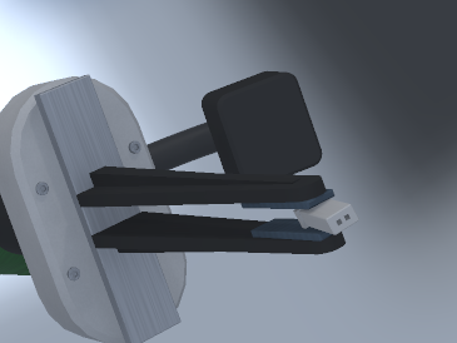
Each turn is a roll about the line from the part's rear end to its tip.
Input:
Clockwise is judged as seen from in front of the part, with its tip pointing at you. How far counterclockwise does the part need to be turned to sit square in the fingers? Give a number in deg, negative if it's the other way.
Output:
-9.1
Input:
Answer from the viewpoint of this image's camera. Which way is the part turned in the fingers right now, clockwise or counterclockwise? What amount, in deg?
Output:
counterclockwise, 9.1°
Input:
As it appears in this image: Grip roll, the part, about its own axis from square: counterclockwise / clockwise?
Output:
counterclockwise
